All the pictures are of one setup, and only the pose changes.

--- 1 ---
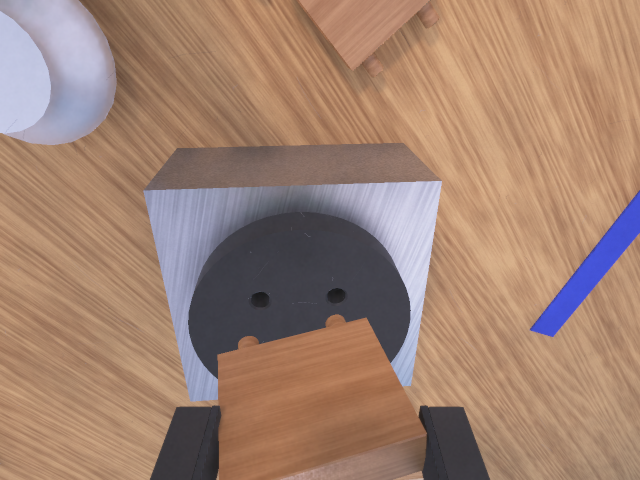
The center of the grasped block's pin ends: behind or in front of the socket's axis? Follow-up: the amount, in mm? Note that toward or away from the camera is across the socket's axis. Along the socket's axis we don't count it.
In front, 4.0 mm
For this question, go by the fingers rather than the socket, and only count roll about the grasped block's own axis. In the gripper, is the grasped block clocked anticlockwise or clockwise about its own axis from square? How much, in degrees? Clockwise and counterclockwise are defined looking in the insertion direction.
Anticlockwise, 7 degrees
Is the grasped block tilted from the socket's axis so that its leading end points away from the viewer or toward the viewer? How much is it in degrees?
0 degrees
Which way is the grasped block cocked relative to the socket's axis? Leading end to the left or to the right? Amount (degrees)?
Left, 8 degrees
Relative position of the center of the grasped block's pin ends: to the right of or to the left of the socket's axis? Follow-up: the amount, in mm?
Left, 3.5 mm
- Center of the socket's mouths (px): [298, 299]
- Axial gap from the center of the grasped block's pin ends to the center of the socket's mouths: 26.4 mm

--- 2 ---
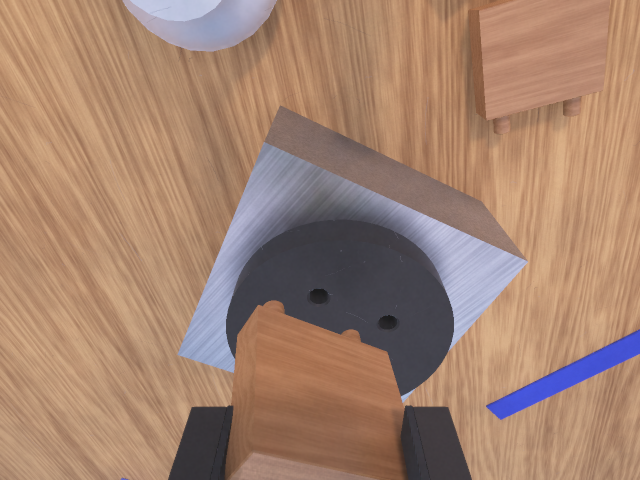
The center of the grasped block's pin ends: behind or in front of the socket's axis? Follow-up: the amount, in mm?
In front, 11.7 mm
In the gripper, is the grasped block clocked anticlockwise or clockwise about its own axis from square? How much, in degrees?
Clockwise, 32 degrees
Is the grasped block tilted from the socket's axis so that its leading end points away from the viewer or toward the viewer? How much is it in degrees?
Toward, 4 degrees
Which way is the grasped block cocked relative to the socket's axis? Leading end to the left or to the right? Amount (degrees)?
Left, 6 degrees
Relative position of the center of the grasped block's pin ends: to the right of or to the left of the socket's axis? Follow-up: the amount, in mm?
Left, 17.1 mm
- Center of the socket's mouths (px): [354, 310]
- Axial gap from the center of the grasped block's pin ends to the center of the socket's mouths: 19.5 mm

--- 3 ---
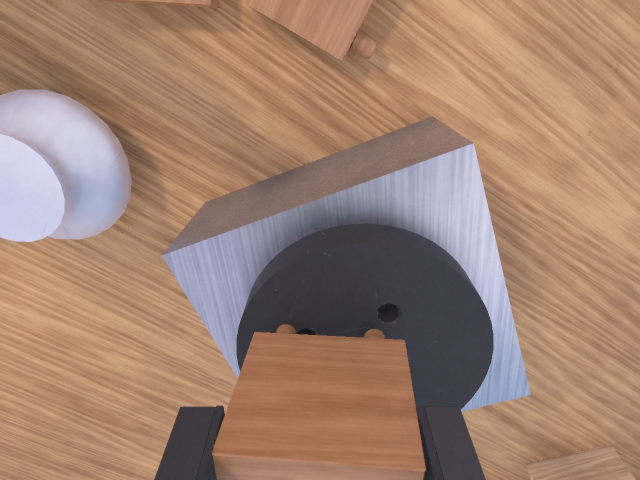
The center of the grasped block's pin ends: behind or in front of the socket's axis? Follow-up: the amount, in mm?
Behind, 2.3 mm
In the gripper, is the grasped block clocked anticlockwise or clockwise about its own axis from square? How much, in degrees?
0 degrees
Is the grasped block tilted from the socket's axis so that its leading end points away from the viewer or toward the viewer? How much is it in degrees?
0 degrees
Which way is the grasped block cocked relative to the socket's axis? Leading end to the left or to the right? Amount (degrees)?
Right, 3 degrees
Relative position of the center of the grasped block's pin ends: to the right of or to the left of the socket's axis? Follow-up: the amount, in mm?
Left, 6.6 mm
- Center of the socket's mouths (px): [346, 326]
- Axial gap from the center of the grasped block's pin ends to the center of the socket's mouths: 1.3 mm

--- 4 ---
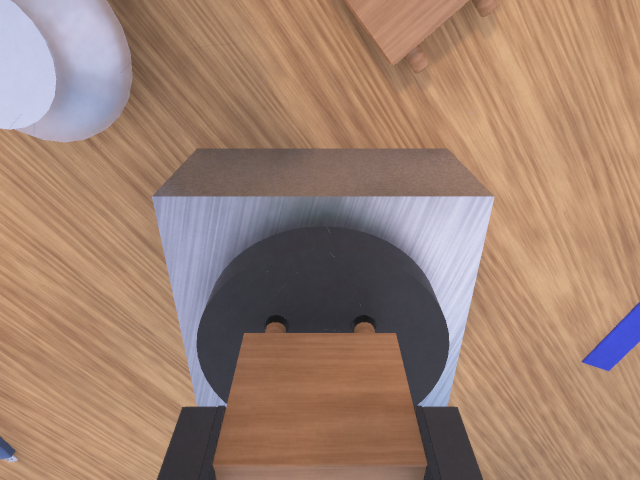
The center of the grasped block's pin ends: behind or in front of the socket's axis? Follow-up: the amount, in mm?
0.0 mm
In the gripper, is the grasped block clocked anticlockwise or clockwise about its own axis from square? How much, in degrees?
0 degrees
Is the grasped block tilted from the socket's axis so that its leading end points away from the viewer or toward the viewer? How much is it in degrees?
0 degrees
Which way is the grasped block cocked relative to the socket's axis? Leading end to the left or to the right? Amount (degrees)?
0 degrees
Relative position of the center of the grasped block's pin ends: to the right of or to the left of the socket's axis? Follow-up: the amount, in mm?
0.0 mm
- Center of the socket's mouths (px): [320, 325]
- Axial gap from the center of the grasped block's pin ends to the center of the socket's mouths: 2.3 mm

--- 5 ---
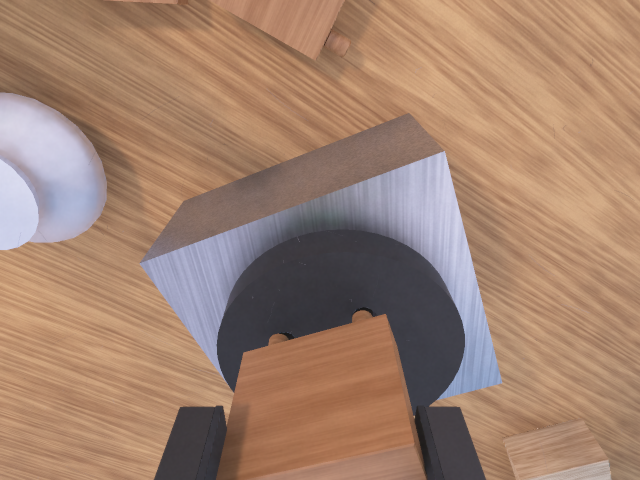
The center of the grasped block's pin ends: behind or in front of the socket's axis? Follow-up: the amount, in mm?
In front, 4.2 mm
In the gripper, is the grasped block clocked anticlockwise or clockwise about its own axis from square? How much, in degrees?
Anticlockwise, 20 degrees
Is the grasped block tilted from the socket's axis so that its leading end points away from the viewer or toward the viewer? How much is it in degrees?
0 degrees
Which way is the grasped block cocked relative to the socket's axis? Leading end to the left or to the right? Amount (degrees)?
0 degrees
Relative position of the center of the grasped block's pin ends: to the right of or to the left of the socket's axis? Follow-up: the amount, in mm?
Left, 1.4 mm
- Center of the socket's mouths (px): [323, 329]
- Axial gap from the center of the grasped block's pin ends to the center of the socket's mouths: 4.2 mm
